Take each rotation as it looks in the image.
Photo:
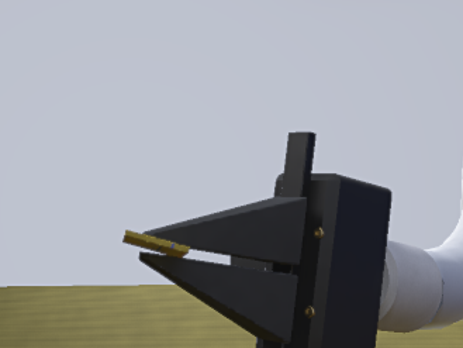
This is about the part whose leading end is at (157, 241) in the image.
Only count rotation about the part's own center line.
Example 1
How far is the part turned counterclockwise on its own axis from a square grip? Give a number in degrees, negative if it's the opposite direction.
-8.2

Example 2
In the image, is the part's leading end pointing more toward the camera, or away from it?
toward

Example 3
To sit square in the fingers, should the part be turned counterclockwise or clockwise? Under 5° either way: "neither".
counterclockwise
